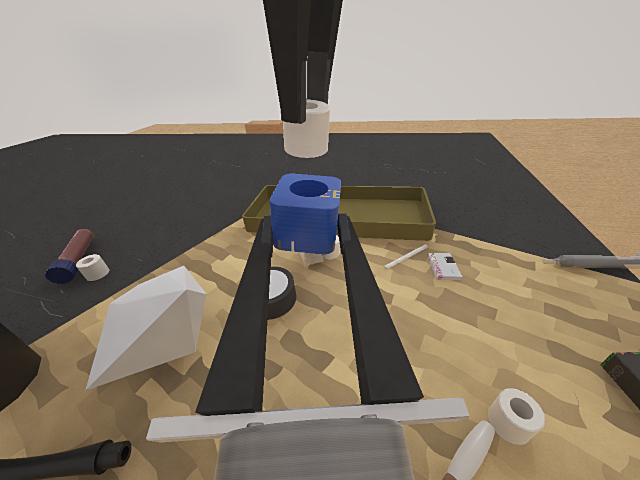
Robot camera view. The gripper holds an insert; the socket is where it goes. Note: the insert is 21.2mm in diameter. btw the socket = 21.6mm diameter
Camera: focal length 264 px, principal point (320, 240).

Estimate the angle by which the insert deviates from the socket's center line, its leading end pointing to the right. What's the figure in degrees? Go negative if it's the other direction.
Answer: 0
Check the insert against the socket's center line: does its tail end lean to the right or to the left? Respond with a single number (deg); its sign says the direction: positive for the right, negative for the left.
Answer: 0
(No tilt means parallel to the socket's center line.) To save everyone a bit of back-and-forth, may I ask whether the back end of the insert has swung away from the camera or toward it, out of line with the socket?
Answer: Toward
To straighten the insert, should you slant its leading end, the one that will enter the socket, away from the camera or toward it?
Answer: toward
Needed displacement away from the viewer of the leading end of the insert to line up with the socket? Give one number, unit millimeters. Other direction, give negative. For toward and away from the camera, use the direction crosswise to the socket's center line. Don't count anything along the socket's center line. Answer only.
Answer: +3.4
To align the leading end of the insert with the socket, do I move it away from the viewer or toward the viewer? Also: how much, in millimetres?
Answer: Away, 3.4 mm
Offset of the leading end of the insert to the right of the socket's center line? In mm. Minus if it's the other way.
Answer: -1.8
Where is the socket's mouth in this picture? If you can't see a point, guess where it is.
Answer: (309, 187)
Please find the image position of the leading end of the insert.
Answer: (306, 148)
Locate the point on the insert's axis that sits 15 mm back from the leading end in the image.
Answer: (306, 115)
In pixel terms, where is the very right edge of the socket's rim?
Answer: (328, 188)
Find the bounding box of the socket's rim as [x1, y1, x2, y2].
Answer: [289, 179, 328, 197]
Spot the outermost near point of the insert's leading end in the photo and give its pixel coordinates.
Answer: (305, 157)
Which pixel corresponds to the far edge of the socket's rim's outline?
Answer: (309, 179)
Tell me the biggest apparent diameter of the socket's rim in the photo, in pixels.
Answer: 39 px
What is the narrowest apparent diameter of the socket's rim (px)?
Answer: 17 px
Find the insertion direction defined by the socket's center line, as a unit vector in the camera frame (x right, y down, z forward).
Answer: [-0.04, 0.80, 0.59]
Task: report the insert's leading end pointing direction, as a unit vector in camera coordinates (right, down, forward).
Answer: [-0.04, 0.75, 0.67]
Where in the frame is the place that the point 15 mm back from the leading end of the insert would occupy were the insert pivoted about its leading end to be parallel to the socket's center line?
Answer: (306, 115)
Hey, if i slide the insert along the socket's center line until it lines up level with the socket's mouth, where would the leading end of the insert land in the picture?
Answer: (305, 190)
